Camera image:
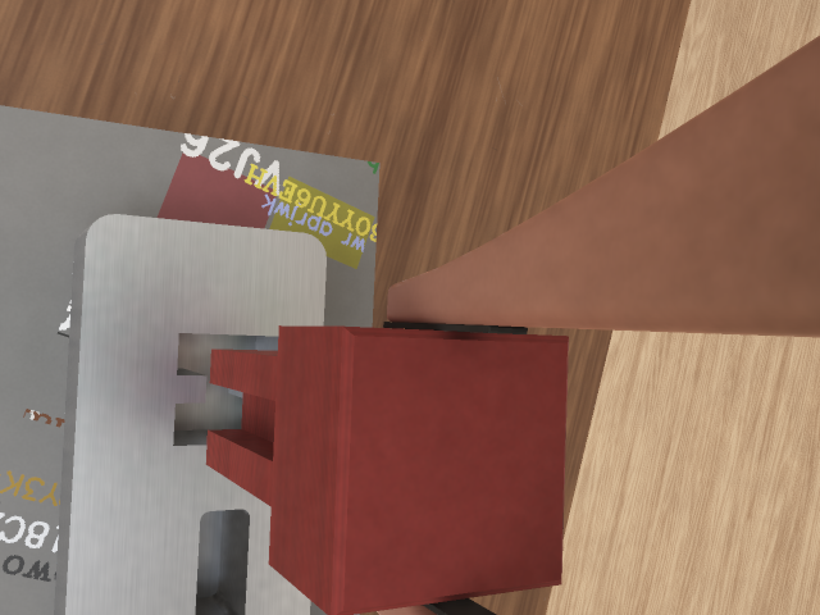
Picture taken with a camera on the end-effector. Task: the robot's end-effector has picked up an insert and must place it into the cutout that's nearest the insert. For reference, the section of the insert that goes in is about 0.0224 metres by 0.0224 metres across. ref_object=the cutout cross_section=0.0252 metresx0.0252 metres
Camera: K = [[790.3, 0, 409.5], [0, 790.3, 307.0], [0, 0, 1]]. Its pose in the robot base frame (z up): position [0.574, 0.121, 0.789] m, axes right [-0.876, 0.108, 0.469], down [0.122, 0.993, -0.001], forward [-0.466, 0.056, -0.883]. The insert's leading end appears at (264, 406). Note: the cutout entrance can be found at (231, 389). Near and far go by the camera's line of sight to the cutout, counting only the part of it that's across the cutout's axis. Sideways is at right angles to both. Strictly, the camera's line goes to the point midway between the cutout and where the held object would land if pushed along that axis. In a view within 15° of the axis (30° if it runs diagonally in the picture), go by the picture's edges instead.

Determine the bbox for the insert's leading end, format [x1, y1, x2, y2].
[206, 348, 318, 464]

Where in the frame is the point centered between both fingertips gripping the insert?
(394, 445)

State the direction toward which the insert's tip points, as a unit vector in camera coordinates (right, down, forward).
[-0.47, 0.02, 0.88]

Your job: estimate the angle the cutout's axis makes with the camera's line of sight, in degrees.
16.3

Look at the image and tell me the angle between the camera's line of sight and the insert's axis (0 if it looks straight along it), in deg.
18.6

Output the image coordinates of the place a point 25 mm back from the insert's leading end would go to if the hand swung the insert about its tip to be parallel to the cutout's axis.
(308, 421)

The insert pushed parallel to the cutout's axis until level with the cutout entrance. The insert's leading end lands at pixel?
(229, 393)

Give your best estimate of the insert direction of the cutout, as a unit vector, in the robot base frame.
[0.00, 0.00, -1.00]

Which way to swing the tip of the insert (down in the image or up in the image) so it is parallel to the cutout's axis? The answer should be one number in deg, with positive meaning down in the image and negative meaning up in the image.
-0.9

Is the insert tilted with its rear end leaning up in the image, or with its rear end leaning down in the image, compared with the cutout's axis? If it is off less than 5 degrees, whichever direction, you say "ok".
ok

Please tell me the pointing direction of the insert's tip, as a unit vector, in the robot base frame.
[0.00, 0.02, -1.00]

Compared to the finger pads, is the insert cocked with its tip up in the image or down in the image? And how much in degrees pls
1.0 degrees down
